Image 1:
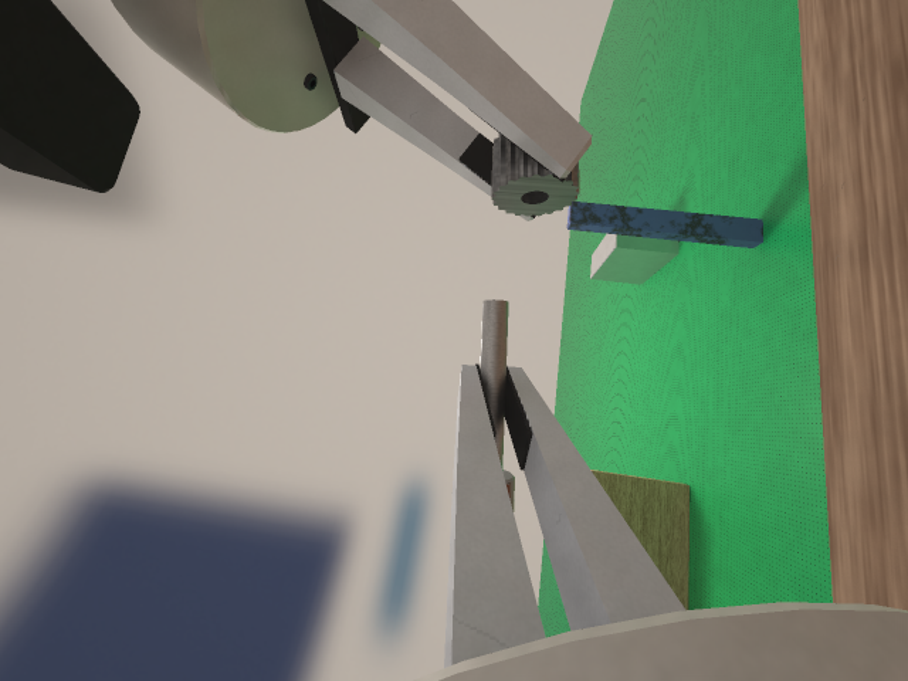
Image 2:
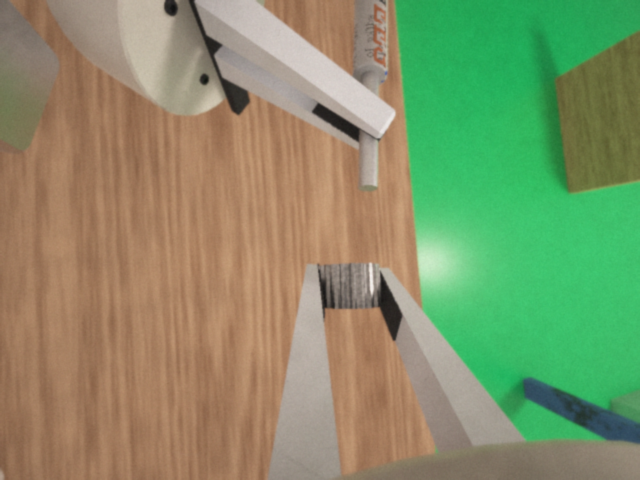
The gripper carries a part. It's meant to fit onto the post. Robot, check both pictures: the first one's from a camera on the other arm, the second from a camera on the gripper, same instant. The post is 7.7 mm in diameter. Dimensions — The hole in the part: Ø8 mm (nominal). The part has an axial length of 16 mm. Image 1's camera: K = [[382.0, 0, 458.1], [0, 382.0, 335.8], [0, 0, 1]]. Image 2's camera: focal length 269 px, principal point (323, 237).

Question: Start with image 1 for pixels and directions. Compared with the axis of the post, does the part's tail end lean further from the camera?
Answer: Yes
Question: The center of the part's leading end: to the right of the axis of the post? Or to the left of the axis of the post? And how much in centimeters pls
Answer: 1.0 cm right
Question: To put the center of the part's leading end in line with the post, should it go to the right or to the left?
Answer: Left
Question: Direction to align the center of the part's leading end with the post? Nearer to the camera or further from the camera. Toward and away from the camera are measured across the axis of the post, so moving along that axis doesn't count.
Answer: Further
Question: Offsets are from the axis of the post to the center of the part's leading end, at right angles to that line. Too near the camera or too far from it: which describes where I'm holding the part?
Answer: Too near the camera.
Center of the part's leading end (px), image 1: (534, 197)
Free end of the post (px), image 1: (495, 301)
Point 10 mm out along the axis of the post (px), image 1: (497, 268)
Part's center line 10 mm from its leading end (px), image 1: (534, 165)
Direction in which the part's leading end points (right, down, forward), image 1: [-0.02, 0.99, -0.13]
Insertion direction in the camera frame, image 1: [-0.04, 1.00, -0.07]
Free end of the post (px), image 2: (367, 188)
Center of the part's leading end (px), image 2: (348, 265)
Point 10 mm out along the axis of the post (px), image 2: (367, 212)
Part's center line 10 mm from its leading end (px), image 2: (349, 290)
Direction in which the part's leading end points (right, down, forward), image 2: [-0.02, -0.98, 0.18]
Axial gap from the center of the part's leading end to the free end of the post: 3.0 cm
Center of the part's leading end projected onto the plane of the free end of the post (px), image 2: (350, 194)
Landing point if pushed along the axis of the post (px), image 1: (531, 301)
